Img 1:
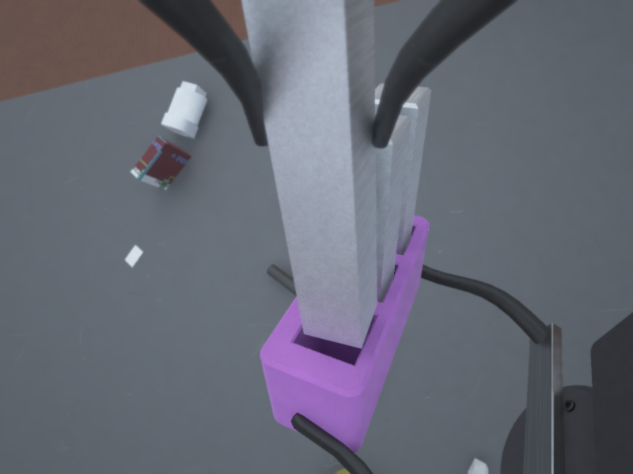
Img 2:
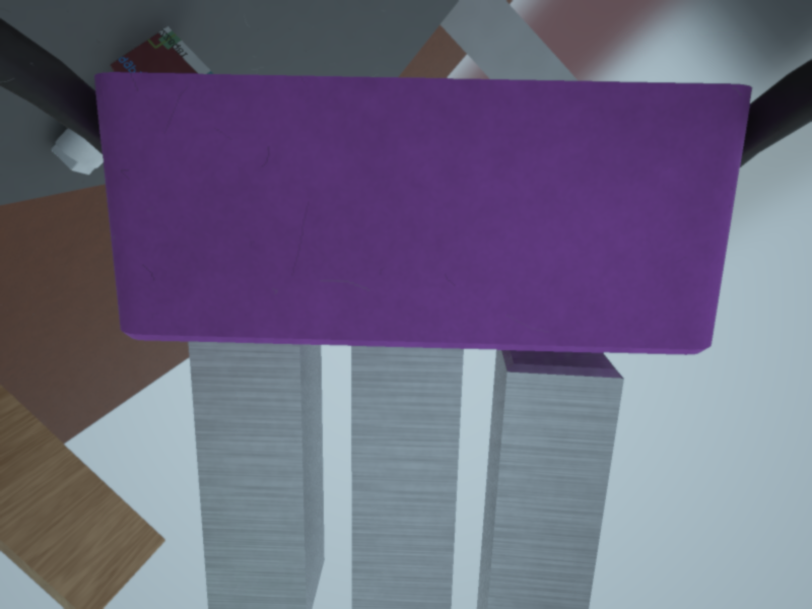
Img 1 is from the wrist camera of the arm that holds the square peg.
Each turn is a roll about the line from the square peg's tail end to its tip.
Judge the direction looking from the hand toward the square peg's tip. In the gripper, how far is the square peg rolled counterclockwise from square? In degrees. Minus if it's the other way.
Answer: -20
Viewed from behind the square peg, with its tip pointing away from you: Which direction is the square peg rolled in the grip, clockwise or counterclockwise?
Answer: Clockwise
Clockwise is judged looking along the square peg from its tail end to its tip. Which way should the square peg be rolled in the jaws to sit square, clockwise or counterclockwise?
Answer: Counterclockwise
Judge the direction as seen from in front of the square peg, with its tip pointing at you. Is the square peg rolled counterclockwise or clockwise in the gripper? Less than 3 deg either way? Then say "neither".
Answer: Counterclockwise
